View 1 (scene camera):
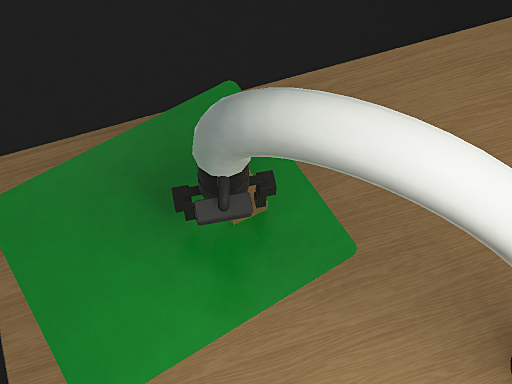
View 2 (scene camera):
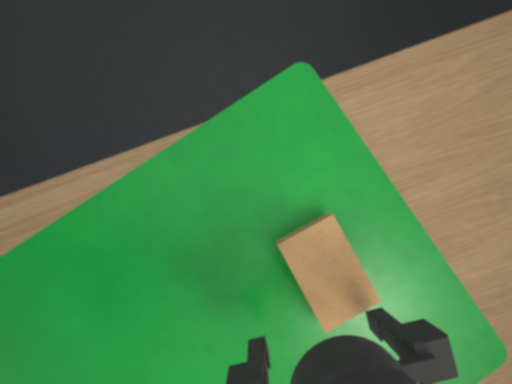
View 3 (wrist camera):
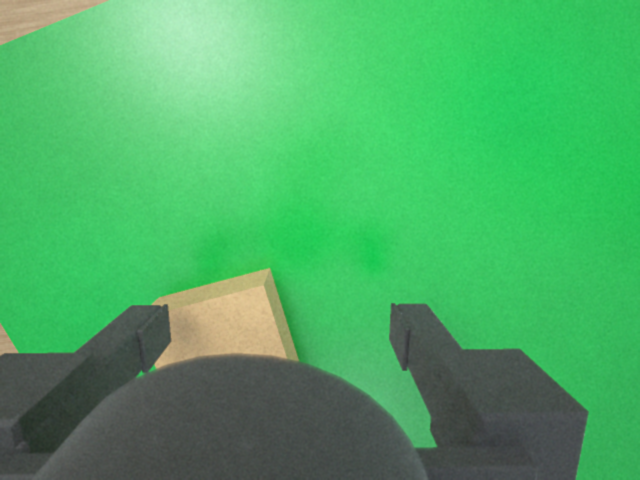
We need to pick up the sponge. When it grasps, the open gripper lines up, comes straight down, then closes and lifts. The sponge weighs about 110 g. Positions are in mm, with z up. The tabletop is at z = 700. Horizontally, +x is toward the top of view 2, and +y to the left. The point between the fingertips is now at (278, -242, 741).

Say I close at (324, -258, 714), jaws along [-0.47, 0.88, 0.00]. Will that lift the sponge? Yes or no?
Yes
